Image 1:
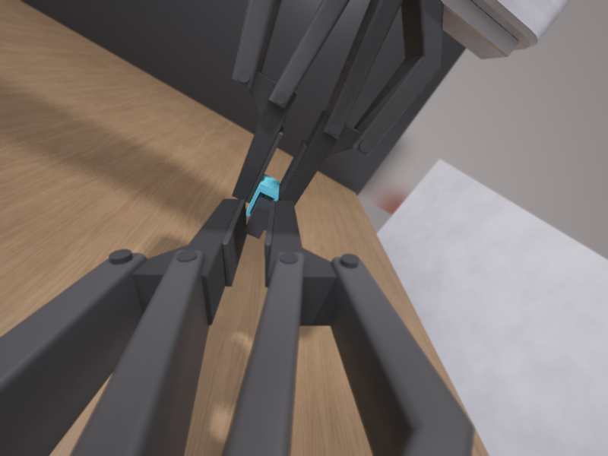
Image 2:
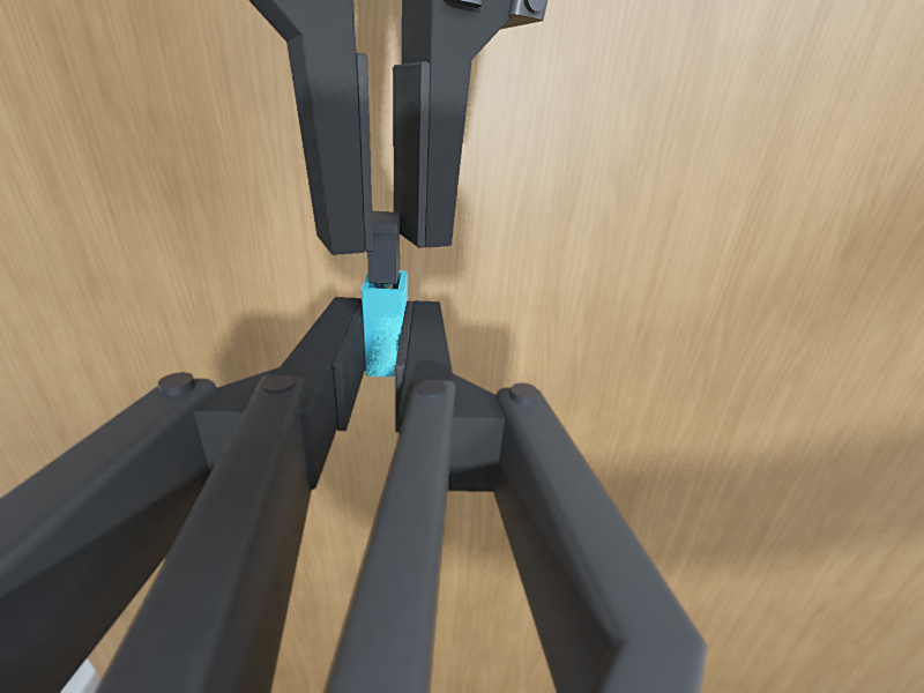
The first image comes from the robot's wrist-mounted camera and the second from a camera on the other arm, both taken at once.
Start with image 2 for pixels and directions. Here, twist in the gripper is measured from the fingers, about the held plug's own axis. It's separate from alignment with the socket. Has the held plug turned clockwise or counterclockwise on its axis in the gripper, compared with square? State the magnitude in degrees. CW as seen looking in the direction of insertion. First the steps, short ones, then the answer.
Across its leading end, its midline runs from [371, 275] to [398, 276]
Square in the fingers, that would run from [372, 277] to [397, 274]
So it's rolled about 25° clockwise
So: Clockwise, 25 degrees
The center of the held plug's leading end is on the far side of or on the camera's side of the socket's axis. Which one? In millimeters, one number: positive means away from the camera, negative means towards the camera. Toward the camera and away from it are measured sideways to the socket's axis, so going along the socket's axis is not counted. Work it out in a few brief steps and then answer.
Image 2: leading end at [385, 276], socket at [385, 279]
Image 1: leading end at [261, 209], socket at [261, 206]
Let g be the gap along the axis, d the offset away from image 2's camera, and s the offset to the right in image 2
s ≈ -0.1 mm
In image 2 it looks 0.9 mm out along the axis: 0.93 g + 0.36 d = 0.9
In image 1 it looks 1.6 mm out along the axis: 0.38 g + 0.92 d - 0.09 s = 1.6
Solving: g = 0.4 mm, d = 1.6 mm
So: +1.6
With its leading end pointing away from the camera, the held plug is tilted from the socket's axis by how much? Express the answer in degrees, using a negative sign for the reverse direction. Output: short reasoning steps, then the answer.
If it were straight, the held plug would be seen about 70° from end-on
It's seen about 70° from end-on
Its back end leans 70 - 70 = 0°
So: 0
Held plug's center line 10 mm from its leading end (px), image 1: [258, 218]
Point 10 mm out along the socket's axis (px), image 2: [384, 239]
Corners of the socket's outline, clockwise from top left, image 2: [374, 271], [401, 272], [398, 289], [367, 288]
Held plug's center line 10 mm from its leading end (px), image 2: [384, 235]
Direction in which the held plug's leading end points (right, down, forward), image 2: [-0.07, 0.87, 0.49]
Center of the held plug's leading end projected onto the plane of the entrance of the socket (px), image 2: [385, 277]
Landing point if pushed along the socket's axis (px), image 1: [261, 209]
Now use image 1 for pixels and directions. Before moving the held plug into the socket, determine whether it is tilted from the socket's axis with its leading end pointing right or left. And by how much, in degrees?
0 degrees
